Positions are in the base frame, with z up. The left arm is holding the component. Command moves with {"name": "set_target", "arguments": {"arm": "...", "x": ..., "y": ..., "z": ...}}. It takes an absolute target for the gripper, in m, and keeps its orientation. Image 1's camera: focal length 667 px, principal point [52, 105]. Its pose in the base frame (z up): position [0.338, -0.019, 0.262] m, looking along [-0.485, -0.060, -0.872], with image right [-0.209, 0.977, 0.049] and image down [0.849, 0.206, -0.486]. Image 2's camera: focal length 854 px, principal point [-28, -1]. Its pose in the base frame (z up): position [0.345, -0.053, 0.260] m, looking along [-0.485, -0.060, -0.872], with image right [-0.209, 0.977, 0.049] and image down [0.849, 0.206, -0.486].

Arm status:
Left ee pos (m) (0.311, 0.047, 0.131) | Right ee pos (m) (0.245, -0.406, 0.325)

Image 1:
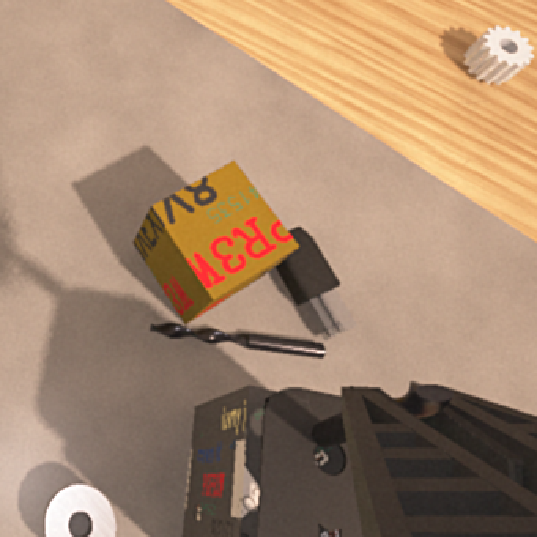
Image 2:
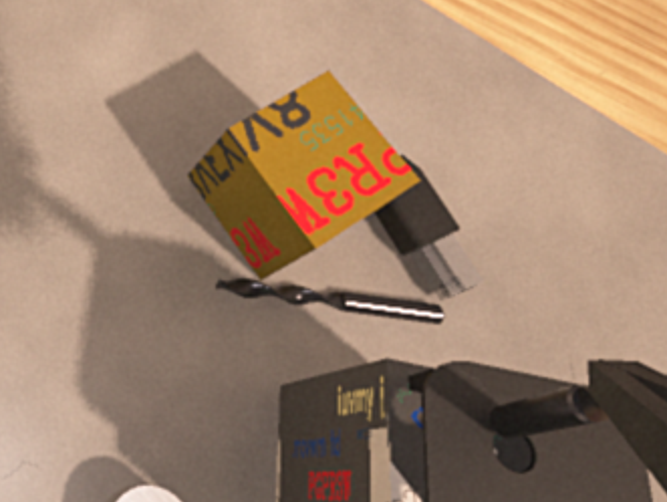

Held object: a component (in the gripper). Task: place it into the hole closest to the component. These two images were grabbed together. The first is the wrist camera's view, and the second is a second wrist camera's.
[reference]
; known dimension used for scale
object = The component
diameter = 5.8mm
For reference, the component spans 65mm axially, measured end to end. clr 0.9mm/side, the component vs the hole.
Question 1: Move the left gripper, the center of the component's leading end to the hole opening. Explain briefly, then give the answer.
Now at (0.311, 0.047, 0.131)
Move by (0.004, 0.002, -0.001)
x: 0.311 + 0.004 = 0.315
y: 0.047 + 0.002 = 0.049
z: 0.131 - 0.001 = 0.130
Answer: {"name": "set_target", "arguments": {"arm": "left", "x": 0.315, "y": 0.049, "z": 0.130}}

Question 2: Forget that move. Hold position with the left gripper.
{"name": "set_target", "arguments": {"arm": "left", "x": 0.311, "y": 0.047, "z": 0.131}}
